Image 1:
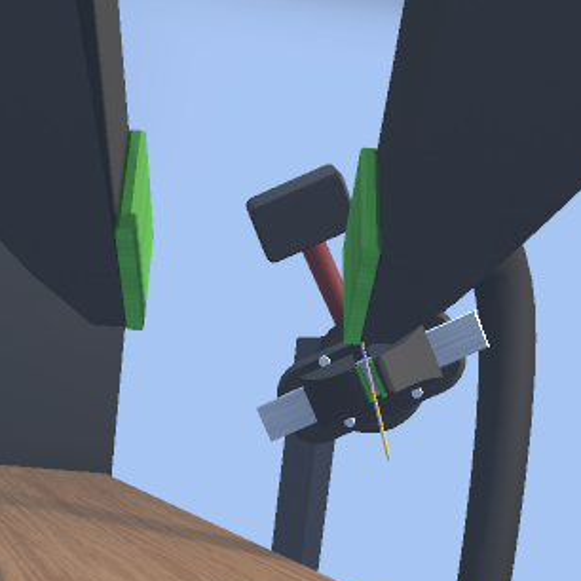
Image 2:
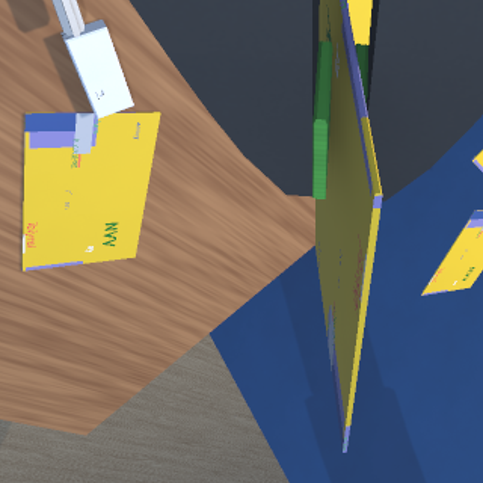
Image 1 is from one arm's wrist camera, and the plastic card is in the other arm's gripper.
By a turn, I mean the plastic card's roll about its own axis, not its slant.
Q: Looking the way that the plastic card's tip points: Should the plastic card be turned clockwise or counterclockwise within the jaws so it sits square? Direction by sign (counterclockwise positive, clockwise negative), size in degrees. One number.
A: -9
